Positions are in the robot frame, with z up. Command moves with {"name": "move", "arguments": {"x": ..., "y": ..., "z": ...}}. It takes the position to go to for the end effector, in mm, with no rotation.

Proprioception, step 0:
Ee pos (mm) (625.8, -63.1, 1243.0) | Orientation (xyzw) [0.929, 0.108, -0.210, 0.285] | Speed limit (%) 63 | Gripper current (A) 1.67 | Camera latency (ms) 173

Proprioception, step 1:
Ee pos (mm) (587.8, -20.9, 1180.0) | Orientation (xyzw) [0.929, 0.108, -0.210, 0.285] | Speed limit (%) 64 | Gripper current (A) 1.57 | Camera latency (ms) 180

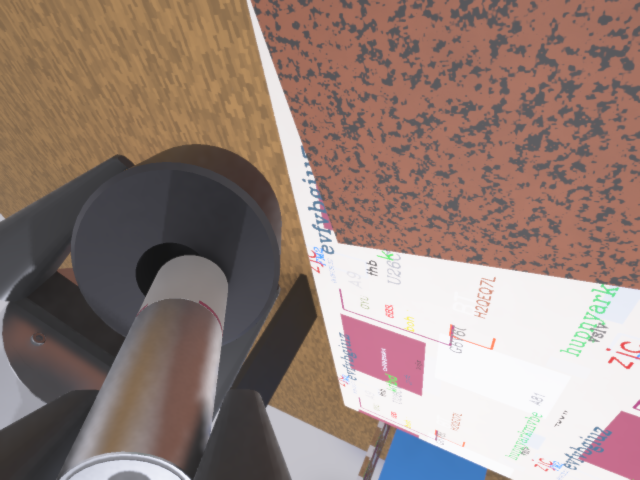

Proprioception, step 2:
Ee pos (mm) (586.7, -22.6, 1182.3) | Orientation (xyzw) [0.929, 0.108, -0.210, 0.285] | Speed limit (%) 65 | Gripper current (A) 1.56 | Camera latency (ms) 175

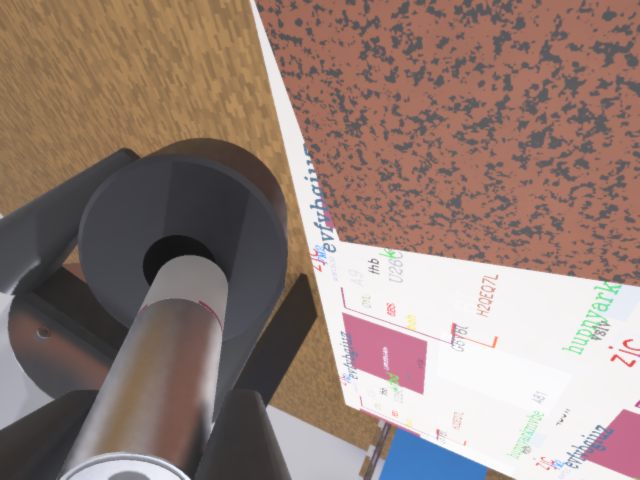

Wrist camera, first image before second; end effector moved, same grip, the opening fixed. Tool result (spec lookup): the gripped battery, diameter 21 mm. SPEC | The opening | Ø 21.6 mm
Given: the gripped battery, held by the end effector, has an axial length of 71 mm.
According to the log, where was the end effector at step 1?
(587.8, -20.9, 1180.0)

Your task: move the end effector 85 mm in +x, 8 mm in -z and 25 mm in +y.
{"name": "move", "arguments": {"x": 671.7, "y": 2.4, "z": 1174.3}}
